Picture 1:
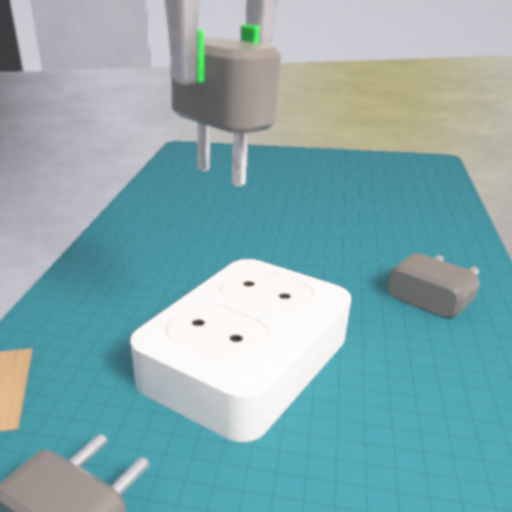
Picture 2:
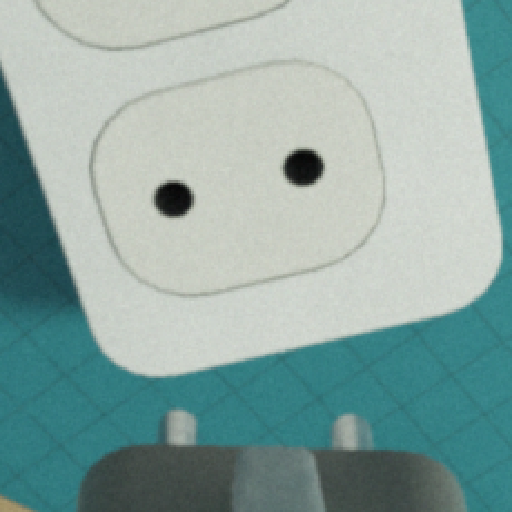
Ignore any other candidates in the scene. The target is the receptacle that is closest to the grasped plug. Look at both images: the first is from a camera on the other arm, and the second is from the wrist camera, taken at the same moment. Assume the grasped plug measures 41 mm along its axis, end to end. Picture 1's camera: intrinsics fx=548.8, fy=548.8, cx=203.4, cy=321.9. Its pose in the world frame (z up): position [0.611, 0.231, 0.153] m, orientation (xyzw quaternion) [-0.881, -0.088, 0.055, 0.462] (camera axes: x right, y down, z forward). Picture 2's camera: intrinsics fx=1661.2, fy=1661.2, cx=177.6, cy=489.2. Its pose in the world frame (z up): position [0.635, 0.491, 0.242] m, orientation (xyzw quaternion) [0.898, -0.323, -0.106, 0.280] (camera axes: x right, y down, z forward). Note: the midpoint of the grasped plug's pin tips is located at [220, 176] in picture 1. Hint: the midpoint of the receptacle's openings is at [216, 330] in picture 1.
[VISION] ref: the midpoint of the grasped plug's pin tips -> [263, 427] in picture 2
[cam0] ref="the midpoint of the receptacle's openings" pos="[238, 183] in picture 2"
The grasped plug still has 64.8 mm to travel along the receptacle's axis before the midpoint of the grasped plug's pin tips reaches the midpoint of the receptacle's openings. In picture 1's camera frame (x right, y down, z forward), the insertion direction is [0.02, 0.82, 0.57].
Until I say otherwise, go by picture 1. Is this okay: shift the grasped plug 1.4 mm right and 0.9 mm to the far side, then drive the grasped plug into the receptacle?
No. That move goes the wrong way. Turn the grasped plug 16 degrees counterclockwise, as seen from its tail end. Shift the grasped plug 1.4 mm left and 0.9 mm to the far side. Then guide it straight in.

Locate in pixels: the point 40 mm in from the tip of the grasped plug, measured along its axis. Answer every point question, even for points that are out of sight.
[223, 45]

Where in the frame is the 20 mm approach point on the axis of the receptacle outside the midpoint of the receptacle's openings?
[216, 288]

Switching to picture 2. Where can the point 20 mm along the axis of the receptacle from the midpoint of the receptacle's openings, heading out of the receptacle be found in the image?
[241, 247]

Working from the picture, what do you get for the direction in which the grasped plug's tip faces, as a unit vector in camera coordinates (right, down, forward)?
[0.02, -0.54, 0.84]

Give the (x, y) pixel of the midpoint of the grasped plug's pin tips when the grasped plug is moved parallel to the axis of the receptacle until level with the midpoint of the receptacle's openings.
[249, 180]

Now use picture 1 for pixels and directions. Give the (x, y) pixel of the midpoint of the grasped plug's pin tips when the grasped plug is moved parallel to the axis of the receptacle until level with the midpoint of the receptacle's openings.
[220, 331]

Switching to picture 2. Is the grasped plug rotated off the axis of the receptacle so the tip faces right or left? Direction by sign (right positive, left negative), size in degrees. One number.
0
